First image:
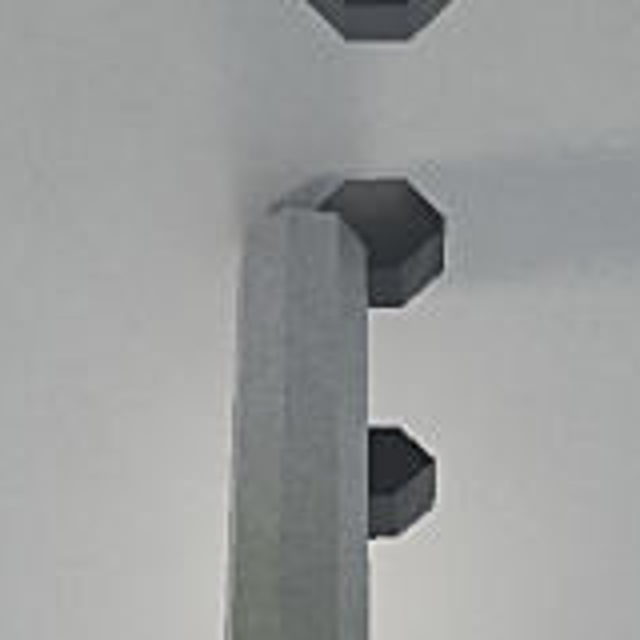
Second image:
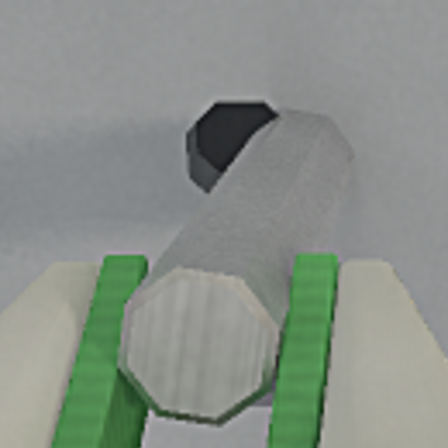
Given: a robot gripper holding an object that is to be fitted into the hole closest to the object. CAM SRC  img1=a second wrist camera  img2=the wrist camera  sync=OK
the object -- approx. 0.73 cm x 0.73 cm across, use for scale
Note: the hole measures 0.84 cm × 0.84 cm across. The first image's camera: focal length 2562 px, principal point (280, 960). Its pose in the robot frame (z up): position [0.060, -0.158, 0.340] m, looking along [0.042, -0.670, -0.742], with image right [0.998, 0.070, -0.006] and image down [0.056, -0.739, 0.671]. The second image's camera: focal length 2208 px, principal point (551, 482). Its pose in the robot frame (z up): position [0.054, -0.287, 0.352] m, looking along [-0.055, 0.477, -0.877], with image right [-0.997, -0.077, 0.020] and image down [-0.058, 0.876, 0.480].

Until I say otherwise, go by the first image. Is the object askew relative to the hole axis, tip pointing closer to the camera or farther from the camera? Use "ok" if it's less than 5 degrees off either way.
Closer
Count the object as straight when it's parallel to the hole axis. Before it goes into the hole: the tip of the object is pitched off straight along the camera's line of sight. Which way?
Toward the lens
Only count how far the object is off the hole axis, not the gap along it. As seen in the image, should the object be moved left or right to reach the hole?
Right
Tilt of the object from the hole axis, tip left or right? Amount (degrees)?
Right, 1 degree
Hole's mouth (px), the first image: (375, 244)
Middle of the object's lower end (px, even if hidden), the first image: (302, 253)
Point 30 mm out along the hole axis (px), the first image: (387, 514)
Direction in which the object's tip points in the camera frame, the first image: [0.01, -0.81, 0.58]
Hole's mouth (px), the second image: (243, 155)
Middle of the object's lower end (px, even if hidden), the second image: (302, 160)
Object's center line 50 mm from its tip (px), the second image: (226, 297)
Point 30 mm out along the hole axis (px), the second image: (194, 324)
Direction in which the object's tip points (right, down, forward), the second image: [-0.03, -0.28, 0.96]
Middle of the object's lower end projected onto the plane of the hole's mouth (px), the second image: (303, 155)
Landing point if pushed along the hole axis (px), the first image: (302, 245)
